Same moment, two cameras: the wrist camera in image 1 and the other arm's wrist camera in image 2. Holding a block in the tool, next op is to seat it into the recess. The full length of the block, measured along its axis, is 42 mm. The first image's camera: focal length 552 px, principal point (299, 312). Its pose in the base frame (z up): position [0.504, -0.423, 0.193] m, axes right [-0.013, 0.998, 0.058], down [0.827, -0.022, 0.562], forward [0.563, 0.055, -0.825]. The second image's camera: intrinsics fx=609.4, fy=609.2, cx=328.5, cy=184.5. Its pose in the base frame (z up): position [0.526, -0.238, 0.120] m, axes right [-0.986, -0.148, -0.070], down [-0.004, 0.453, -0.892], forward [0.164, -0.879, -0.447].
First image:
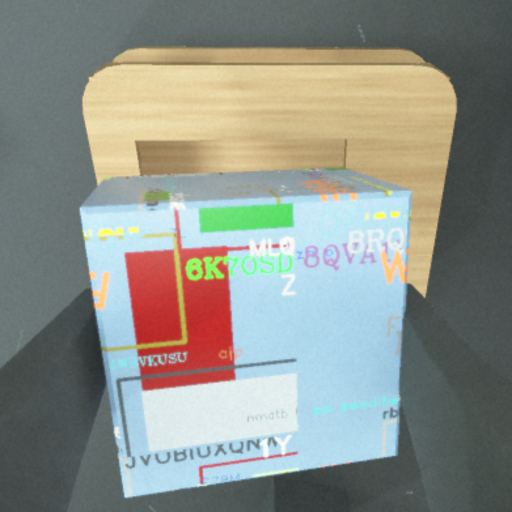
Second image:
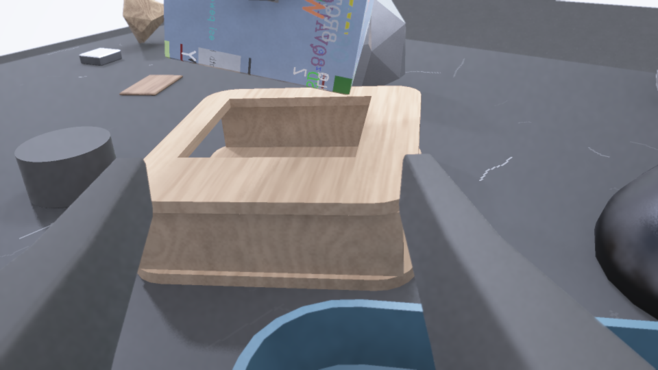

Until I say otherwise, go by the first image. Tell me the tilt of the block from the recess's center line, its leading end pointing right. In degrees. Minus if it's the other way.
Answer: -8
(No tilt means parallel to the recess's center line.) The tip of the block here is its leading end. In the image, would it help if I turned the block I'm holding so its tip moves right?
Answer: Yes
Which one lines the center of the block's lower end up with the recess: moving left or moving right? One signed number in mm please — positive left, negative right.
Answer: -2
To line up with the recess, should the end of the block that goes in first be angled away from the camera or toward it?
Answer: toward
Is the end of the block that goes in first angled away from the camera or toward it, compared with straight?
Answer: away
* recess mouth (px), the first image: (246, 235)
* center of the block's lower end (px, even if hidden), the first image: (235, 284)
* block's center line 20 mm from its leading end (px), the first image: (246, 311)
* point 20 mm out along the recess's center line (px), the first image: (244, 269)
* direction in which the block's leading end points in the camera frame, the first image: [-0.22, -0.34, 0.91]
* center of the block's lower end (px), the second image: (277, 39)
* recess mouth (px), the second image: (283, 123)
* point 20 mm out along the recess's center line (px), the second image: (277, 66)
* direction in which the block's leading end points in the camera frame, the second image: [-0.14, 0.78, 0.61]
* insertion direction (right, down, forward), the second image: [0.07, 0.89, 0.45]
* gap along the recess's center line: 28 mm
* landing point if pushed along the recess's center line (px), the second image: (286, 121)
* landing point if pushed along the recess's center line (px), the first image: (239, 233)
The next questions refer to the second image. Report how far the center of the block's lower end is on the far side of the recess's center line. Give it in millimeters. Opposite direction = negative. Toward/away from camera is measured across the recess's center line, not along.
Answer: 2
